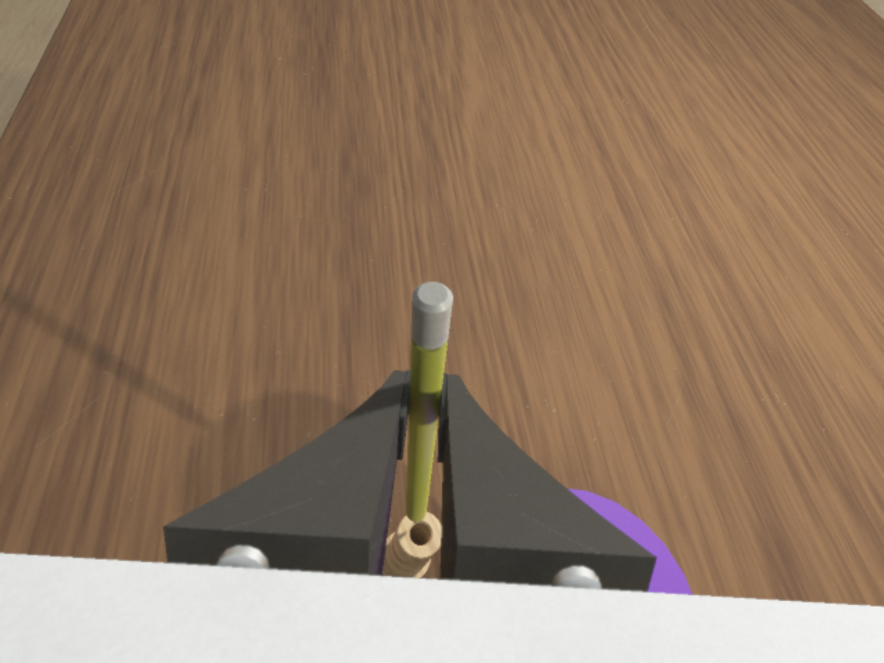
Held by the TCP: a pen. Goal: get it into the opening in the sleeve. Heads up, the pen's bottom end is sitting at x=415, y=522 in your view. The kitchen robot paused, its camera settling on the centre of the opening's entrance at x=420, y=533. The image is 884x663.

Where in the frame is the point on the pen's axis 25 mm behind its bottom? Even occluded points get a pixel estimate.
x=417, y=499
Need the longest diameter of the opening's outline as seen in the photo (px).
23
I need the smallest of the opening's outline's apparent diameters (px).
21
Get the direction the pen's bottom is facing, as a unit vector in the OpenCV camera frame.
[-0.07, 0.60, 0.80]
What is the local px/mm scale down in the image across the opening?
2.8
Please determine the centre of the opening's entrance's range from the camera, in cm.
21.9 cm
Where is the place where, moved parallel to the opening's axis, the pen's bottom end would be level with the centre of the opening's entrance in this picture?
x=413, y=525
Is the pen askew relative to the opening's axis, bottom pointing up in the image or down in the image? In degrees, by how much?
2 degrees down
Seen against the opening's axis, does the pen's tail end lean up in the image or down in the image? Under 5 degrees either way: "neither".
neither
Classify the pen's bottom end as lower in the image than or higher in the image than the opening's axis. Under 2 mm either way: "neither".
Higher
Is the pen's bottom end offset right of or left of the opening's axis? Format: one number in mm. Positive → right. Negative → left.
-3
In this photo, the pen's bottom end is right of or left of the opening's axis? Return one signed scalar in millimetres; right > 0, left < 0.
-3
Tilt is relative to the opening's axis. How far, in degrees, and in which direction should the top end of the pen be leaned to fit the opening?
8° to the right
